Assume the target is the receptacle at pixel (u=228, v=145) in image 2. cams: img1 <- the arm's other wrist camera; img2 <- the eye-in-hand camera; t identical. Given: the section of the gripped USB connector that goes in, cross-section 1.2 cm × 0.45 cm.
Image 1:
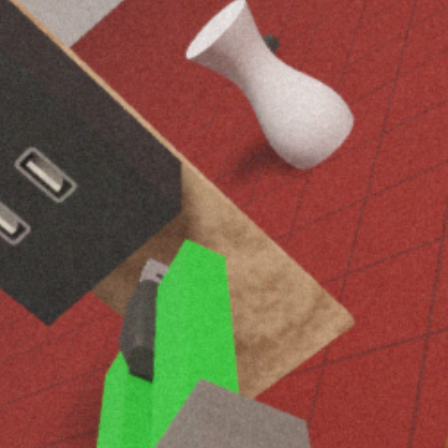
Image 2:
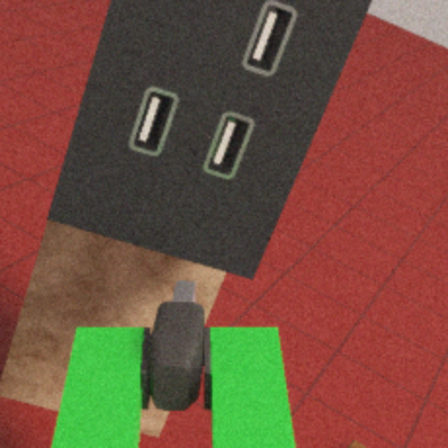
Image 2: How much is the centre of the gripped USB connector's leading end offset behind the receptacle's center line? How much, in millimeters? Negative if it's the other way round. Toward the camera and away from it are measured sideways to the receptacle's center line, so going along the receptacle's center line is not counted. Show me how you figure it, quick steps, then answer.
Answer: Image 2: tip at [186, 304], receptacle at [228, 145]
Image 1: tip at [167, 274], receptacle at [45, 175]
Let g be the gap along the axis, d the offset away from image 2's camera, and s the offset to the right in image 2
s ≈ -10.1 mm
In image 2 it looks 34.3 mm out along the axis: 0.38 g + 0.92 d + 0.07 s = 34.3
In image 1 it looks 13.2 mm out along the axis: 0.44 g + 0.07 d - 0.89 s = 13.2
Solving: g = 3.8 mm, d = 36.5 mm
So: 36.5

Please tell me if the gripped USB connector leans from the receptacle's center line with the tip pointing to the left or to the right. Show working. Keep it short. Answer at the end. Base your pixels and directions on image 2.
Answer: Tip at [186, 304]
30 mm back along its center line: [173, 378]
If it were straight, that would be at [184, 386]
The difference has a component of 11.3 px to the left
At about 5.14 px/mm, that's 11.3 / 5.14 = 2.2 mm
Its back end leans asin(2.2 / 30) = 4° that way, so its tip points to the right
So: Right

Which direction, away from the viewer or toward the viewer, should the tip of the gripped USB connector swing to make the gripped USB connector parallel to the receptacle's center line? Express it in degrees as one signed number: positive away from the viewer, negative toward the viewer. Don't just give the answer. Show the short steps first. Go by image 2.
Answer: Tip at [186, 304]
30 mm back along its center line: [173, 378]
If it were straight, that would be at [184, 386]
The difference has a component of 7.5 px toward the viewer
At about 4.16 px/mm, that's 7.5 / 4.16 = 1.8 mm
Its back end leans asin(1.8 / 30) = 3° that way, so its tip points away from the viewer
So: -3

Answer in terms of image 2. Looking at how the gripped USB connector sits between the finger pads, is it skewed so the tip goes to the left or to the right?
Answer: Right

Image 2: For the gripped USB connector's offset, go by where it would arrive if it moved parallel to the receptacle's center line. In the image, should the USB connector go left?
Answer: No

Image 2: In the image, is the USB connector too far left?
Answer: Yes

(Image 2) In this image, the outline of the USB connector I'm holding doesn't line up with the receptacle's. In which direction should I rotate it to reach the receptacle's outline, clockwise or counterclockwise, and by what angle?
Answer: Clockwise, 19°.

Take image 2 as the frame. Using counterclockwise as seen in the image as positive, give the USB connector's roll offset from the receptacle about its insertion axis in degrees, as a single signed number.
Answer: 19

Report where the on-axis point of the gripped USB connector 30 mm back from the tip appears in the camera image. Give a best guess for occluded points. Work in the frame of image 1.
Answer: [154, 353]

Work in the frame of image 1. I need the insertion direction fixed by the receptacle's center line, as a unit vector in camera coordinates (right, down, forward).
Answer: [0.00, -0.46, 0.89]

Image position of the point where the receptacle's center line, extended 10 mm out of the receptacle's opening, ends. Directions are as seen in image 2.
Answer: [230, 164]

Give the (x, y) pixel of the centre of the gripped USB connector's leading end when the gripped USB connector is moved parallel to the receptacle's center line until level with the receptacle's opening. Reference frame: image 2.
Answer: [186, 294]

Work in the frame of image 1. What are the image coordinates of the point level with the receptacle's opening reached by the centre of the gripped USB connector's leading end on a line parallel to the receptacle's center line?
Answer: [168, 265]
